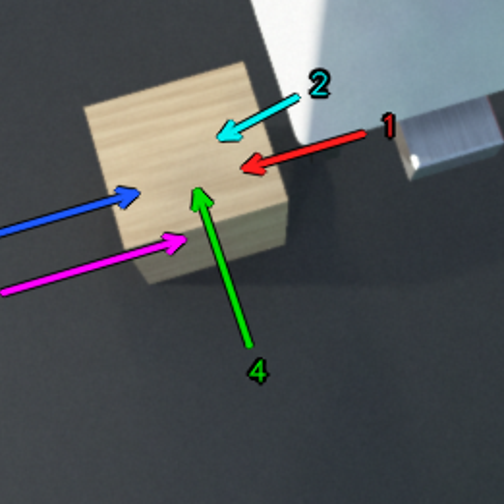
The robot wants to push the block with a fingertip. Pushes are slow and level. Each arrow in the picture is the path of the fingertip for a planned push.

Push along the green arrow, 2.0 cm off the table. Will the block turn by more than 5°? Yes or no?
No
